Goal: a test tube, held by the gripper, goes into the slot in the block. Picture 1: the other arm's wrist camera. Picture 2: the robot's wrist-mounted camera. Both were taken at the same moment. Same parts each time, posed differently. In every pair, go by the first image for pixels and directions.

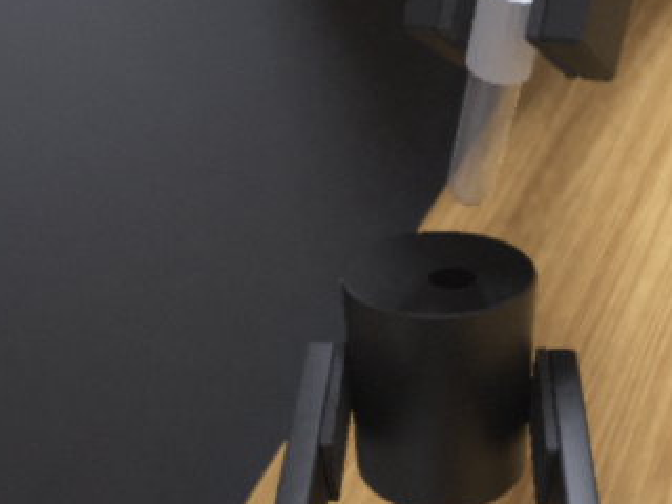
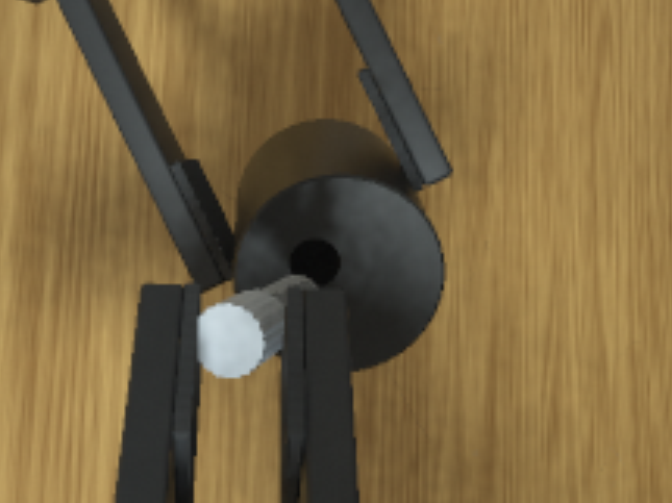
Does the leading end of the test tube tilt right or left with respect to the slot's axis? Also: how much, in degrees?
left, 10 deg
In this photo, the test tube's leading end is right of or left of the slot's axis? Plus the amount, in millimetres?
right, 2.7 mm
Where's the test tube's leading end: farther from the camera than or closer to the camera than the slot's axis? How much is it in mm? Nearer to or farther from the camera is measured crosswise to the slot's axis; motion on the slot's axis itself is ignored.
closer, 1.3 mm
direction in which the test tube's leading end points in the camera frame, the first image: [-0.16, 0.67, 0.73]
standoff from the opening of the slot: 16.3 mm

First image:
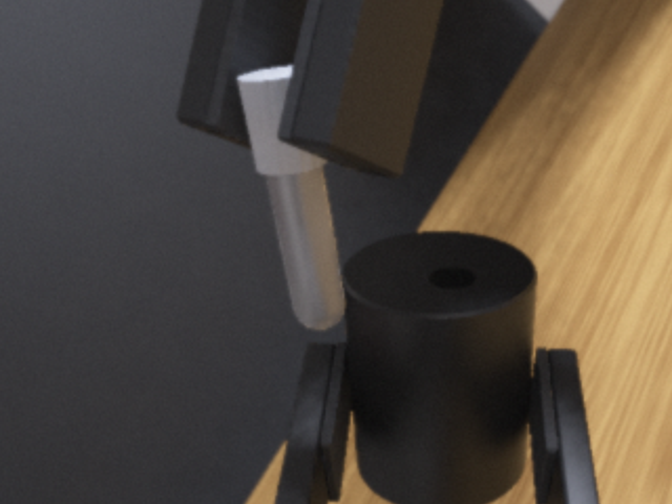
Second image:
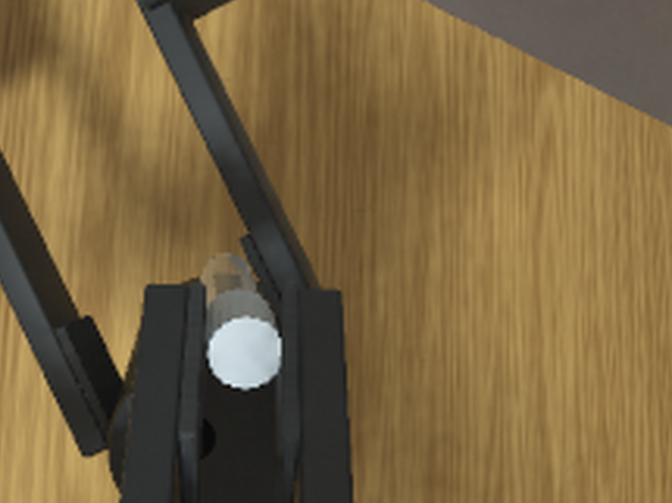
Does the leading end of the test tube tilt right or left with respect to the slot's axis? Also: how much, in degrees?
right, 5 deg
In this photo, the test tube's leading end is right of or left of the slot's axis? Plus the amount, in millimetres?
left, 22.7 mm
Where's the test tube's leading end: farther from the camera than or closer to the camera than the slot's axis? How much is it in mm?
closer, 23.6 mm
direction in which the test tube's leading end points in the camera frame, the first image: [0.09, 0.89, 0.45]
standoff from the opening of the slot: 4.2 mm

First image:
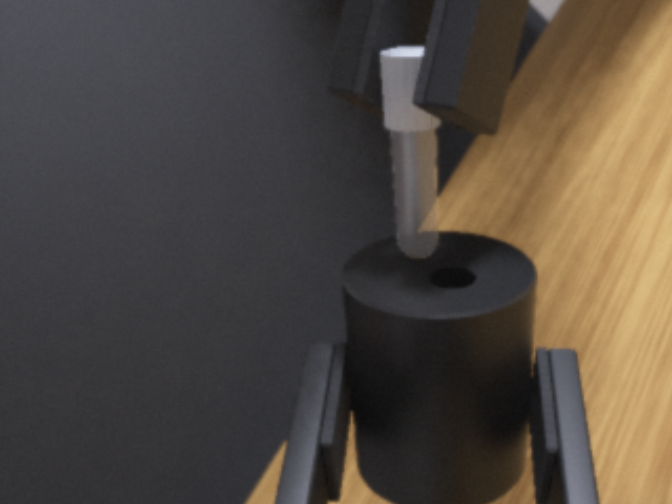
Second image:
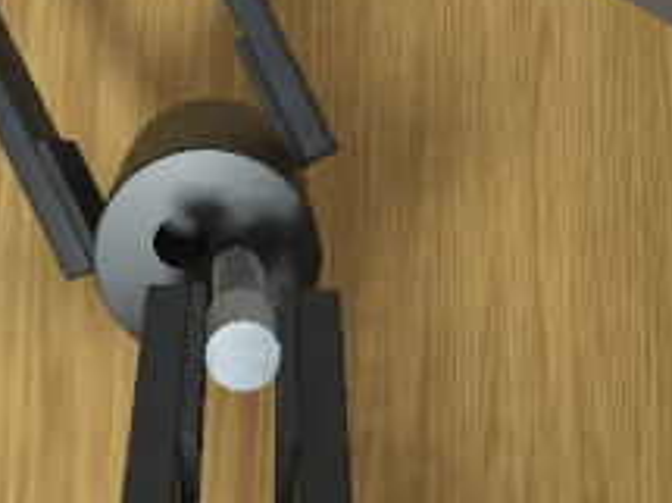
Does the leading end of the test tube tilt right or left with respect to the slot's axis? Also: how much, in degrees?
right, 1 deg
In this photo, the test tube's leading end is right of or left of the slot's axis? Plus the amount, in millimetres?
left, 6.5 mm
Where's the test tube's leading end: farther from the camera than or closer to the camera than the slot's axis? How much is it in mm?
farther, 7.5 mm
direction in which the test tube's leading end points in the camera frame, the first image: [0.03, 0.88, 0.47]
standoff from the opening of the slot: 1.2 mm

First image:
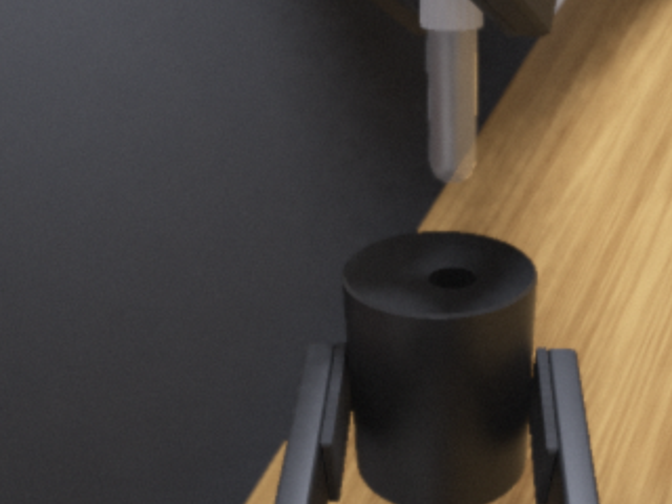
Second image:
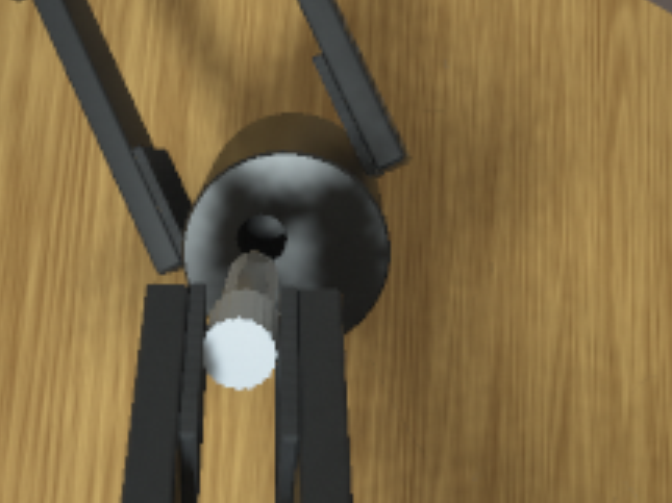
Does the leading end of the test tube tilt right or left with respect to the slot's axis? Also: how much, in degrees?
0 deg
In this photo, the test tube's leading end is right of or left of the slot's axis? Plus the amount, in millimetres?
right, 0.1 mm
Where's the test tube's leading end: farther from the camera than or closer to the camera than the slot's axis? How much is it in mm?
farther, 0.1 mm
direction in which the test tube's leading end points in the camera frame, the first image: [0.01, 0.88, 0.48]
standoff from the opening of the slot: 19.3 mm

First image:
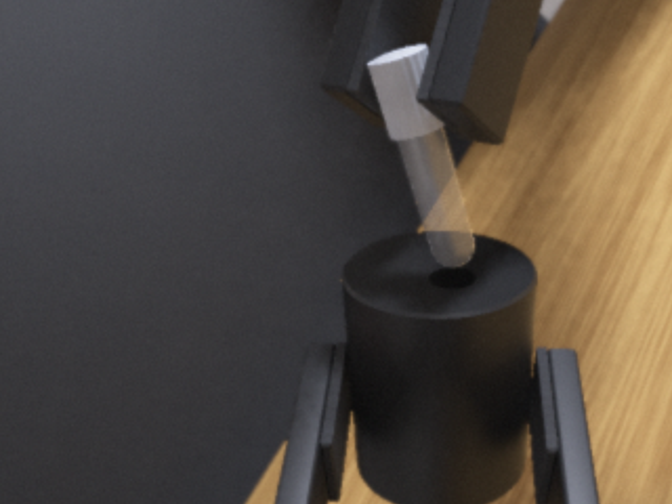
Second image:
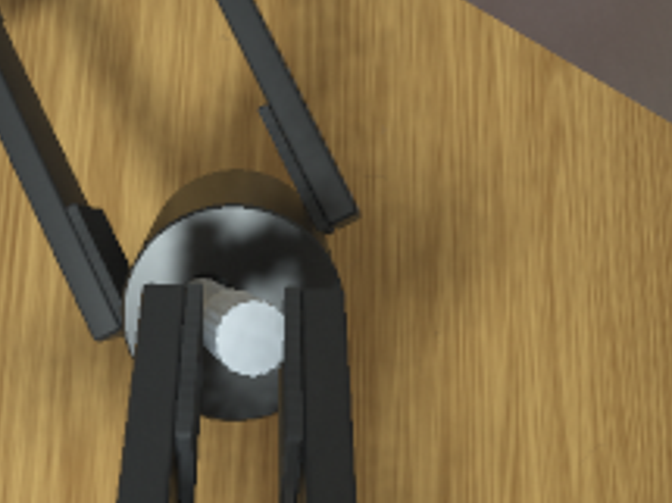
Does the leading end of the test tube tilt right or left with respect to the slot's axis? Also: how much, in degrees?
right, 15 deg
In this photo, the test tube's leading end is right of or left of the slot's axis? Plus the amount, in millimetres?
right, 1.1 mm
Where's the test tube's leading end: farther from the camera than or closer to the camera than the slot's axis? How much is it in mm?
closer, 1.4 mm
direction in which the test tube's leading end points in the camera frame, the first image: [0.26, 0.85, 0.45]
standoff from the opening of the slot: 3.6 mm

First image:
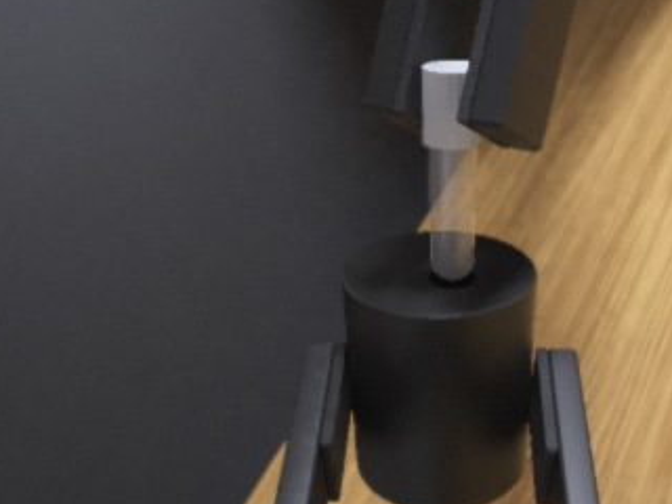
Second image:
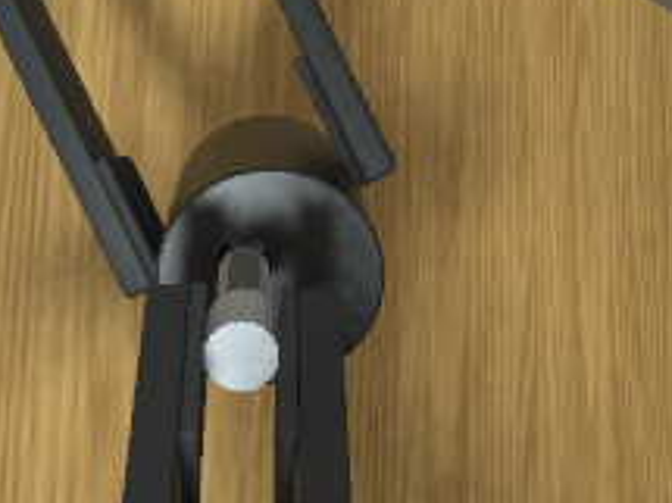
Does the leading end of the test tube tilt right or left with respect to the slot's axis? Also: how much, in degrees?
0 deg
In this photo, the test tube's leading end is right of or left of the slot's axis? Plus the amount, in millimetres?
0.0 mm
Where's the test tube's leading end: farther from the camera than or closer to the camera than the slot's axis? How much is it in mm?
0.0 mm
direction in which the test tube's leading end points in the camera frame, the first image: [0.01, 0.88, 0.48]
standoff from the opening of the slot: 0.1 mm
